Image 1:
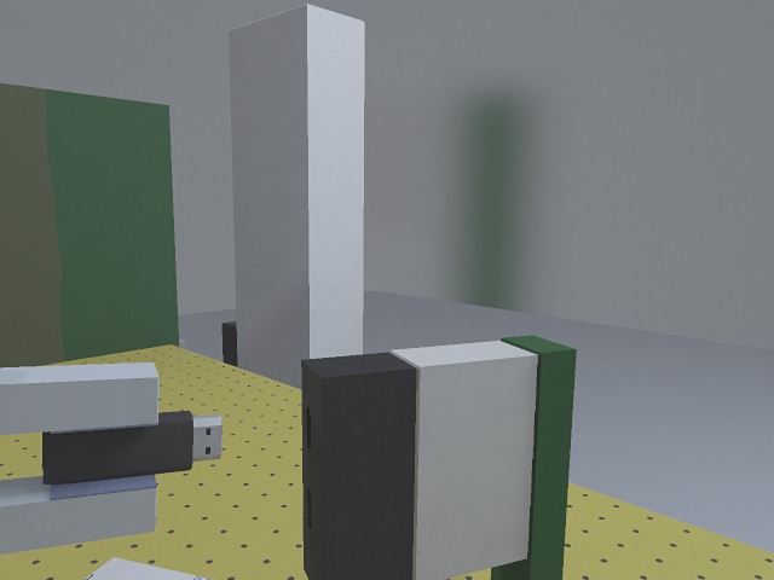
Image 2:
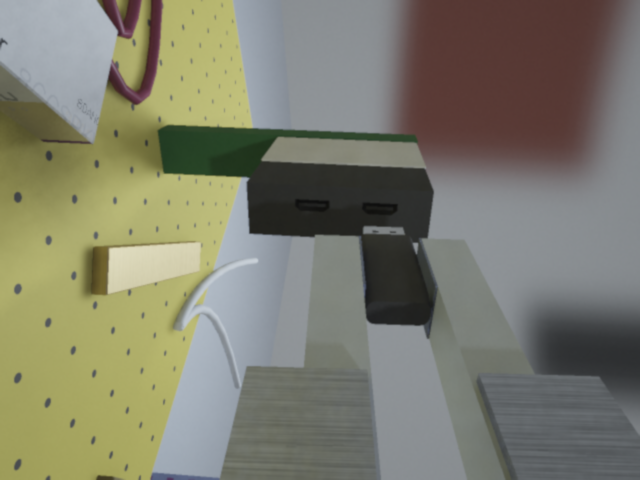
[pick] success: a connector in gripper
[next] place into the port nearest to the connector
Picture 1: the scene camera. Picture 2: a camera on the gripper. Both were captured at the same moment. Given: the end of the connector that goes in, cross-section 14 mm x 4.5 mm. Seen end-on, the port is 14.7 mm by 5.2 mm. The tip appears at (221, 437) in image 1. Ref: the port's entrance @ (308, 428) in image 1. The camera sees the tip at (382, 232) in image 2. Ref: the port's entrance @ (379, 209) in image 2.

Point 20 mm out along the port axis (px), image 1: (248, 436)
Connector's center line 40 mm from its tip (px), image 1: (79, 450)
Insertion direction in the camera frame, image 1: [0.92, -0.05, 0.39]
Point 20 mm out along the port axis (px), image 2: (381, 228)
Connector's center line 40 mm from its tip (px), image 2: (394, 294)
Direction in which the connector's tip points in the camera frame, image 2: [0.02, -0.46, 0.89]
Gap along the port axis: 28.1 mm
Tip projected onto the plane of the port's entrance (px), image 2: (380, 204)
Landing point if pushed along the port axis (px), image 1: (307, 426)

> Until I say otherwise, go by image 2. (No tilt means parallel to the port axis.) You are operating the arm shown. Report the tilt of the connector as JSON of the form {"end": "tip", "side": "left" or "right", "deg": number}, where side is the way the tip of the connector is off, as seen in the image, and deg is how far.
{"end": "tip", "side": "left", "deg": 3}

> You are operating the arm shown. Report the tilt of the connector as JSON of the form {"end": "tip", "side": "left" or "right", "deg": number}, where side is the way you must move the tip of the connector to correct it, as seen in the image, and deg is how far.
{"end": "tip", "side": "right", "deg": 3}

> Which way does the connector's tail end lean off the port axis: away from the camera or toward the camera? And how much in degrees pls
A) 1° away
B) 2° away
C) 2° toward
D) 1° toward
B

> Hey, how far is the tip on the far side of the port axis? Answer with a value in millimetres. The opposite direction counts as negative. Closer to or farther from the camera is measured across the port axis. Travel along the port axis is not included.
-2.2
